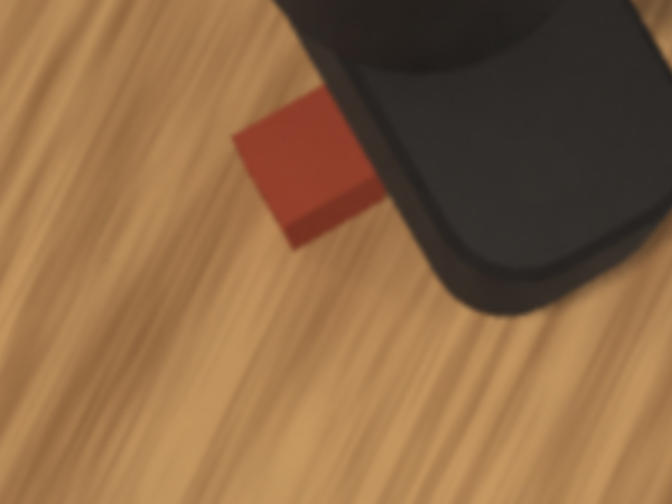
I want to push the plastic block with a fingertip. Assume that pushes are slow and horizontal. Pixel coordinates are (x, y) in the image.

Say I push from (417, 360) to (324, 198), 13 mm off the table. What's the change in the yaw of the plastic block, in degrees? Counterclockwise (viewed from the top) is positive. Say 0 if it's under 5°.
0
